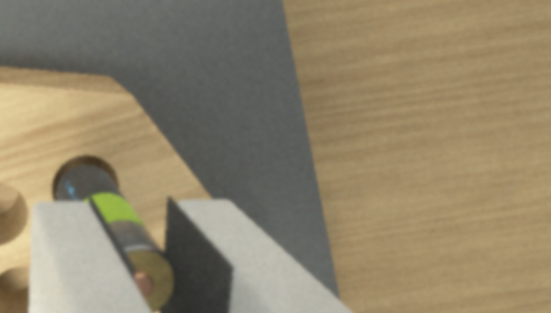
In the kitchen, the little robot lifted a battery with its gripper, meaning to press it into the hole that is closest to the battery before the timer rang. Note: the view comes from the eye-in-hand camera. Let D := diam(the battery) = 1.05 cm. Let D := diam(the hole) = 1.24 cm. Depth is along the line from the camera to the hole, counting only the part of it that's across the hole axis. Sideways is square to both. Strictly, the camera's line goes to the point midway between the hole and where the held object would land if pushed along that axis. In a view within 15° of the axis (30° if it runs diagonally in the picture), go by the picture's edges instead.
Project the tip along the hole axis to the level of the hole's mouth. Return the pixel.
(84,192)
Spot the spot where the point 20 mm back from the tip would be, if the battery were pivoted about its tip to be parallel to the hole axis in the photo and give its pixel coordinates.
(105,227)
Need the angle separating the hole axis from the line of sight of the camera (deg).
19
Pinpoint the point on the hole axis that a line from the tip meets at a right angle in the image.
(85,188)
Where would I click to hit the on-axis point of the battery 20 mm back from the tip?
(105,227)
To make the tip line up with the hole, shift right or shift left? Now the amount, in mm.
0.4 mm right
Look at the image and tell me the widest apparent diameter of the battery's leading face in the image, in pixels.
56
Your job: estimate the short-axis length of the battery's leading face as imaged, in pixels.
52
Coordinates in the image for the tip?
(84,192)
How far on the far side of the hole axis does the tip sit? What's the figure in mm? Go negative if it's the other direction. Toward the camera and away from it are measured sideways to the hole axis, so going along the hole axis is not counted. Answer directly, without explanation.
0.7
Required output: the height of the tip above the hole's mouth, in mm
0.2
